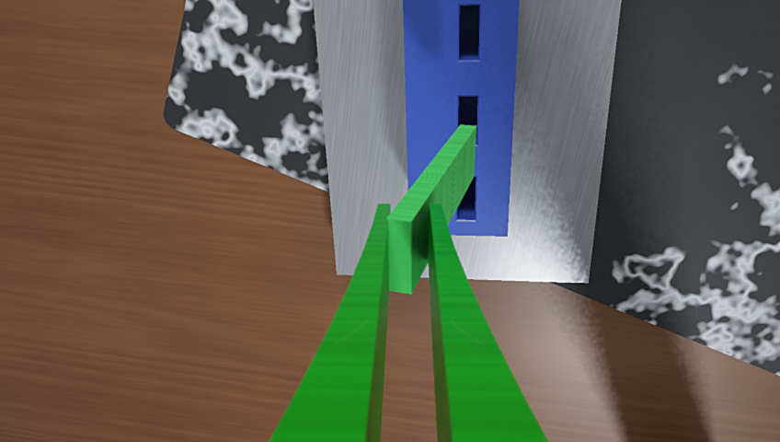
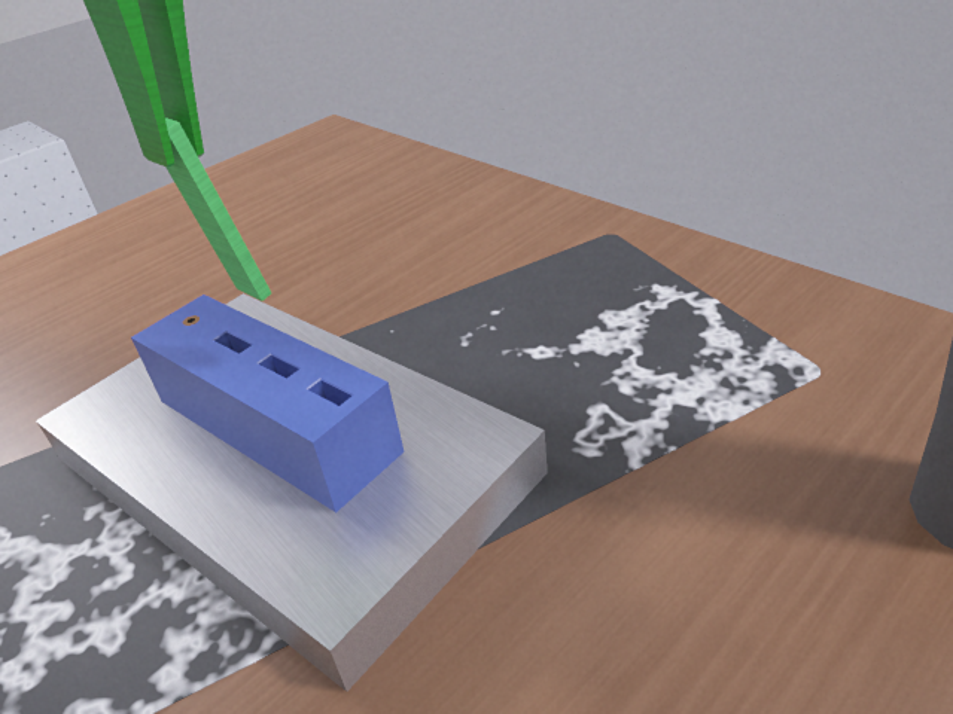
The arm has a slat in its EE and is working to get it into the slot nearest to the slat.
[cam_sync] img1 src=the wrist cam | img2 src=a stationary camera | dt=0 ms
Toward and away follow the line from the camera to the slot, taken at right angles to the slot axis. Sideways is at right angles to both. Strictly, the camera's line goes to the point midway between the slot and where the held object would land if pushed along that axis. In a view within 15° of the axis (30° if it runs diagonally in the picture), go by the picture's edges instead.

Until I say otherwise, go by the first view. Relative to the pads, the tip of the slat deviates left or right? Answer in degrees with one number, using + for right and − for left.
16

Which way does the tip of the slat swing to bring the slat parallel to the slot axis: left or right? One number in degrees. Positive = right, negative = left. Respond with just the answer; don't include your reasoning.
-10

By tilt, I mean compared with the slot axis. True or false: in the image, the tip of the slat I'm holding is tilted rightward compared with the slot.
True
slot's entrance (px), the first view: [467, 121]
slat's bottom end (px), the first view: [467, 150]
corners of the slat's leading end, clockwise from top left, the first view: [460, 124], [476, 125], [474, 176], [458, 174]
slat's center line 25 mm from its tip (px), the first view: [453, 173]
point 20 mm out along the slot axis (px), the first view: [467, 133]
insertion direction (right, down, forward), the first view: [0.12, -0.40, 0.91]
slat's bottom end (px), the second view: [254, 291]
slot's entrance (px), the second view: [278, 365]
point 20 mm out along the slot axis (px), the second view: [267, 332]
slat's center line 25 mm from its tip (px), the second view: [229, 247]
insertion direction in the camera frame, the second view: [0.11, 0.78, 0.62]
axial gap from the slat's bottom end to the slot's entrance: 43 mm
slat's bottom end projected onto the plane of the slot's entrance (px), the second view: [279, 365]
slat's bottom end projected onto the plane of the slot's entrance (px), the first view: [468, 121]
